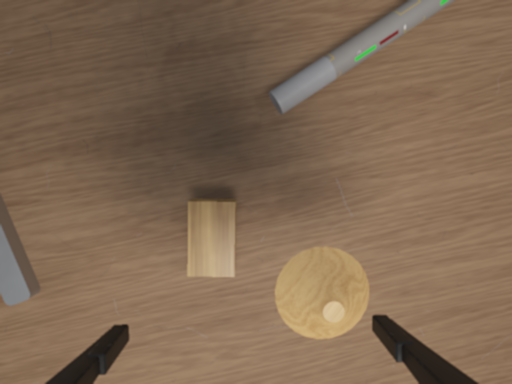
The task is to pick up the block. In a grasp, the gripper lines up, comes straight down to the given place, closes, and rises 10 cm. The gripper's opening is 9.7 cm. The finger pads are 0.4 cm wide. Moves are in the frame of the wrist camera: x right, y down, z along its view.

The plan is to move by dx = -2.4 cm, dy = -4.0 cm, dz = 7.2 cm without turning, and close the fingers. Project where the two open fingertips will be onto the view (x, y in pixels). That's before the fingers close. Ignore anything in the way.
[138, 216] and [291, 211]

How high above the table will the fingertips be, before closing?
1.2 cm

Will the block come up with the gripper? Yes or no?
Yes

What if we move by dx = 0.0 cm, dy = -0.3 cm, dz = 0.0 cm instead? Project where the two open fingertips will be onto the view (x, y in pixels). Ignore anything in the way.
[129, 323] and [371, 314]

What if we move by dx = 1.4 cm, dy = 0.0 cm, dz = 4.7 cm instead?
[189, 293] and [364, 286]

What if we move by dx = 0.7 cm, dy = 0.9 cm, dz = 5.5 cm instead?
[181, 304] and [348, 298]

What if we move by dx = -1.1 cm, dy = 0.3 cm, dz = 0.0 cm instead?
[101, 340] and [343, 331]

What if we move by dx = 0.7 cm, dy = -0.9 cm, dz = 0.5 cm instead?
[151, 305] and [383, 296]

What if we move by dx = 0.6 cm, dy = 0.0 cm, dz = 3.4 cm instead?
[168, 300] and [358, 294]
